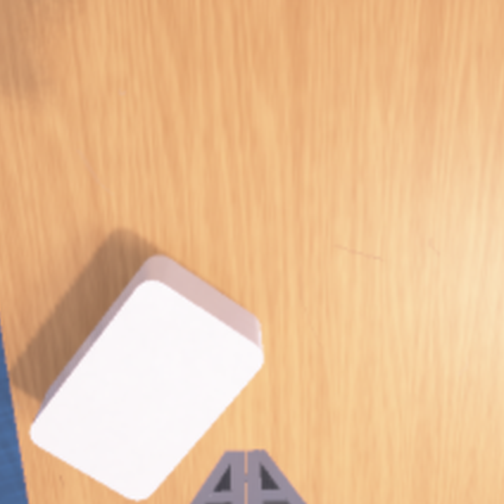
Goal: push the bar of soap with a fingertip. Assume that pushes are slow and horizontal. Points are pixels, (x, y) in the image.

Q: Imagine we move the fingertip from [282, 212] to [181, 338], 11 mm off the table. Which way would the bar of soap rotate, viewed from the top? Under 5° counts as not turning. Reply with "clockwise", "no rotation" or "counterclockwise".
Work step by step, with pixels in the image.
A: In the image, it goes mostly down.
The center of mass is at [148, 379].
The push's line passes through the center of mass.
Pushing down, through the center of mass, slides it with almost no turn.
Answer: no rotation
